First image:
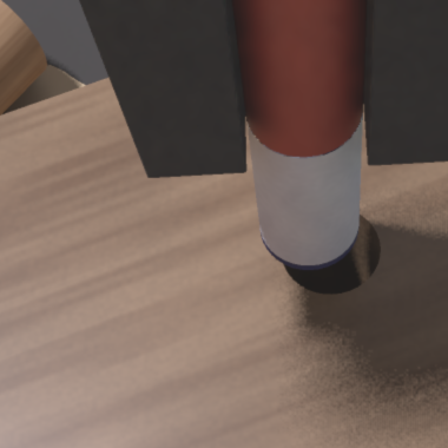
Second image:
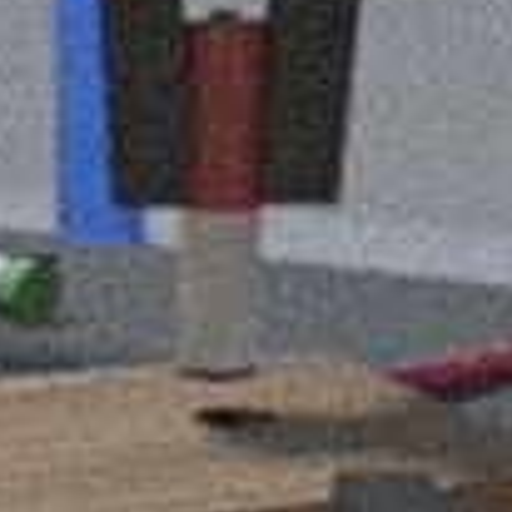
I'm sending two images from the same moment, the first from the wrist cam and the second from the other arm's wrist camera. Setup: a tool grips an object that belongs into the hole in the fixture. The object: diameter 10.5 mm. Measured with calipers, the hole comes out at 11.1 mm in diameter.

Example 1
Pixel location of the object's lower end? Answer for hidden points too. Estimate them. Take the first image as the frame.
(309, 227)

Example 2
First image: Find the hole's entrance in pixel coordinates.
(330, 249)

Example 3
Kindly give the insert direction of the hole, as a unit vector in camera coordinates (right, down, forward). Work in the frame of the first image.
[0.06, 0.35, 0.93]

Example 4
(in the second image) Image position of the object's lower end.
(217, 372)

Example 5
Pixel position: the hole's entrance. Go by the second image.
(233, 417)

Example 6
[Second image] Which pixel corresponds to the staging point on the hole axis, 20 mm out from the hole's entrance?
(236, 265)

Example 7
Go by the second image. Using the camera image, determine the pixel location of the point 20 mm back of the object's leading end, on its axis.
(220, 218)

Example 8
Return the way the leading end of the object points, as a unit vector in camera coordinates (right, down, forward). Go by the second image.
[0.01, 0.95, 0.32]

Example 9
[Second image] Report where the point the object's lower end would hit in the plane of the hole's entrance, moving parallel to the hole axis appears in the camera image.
(216, 418)

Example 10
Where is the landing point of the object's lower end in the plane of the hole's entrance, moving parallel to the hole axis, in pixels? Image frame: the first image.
(310, 255)

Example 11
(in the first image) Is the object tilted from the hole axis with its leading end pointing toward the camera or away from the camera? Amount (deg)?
1 degree away

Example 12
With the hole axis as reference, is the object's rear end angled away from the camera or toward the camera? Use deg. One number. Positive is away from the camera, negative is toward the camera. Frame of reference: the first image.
-1

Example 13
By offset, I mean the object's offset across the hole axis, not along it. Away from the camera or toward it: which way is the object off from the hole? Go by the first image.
toward

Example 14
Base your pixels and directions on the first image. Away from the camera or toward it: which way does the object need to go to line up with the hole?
away

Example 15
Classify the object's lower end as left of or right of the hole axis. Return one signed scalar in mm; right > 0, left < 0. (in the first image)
-2.2

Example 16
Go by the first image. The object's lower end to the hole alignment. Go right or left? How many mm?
2.2 mm right

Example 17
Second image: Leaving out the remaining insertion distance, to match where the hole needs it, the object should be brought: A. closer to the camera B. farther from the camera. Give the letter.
B

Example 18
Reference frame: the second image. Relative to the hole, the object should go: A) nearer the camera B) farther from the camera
B

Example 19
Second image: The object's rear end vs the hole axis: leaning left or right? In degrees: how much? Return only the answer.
0 degrees
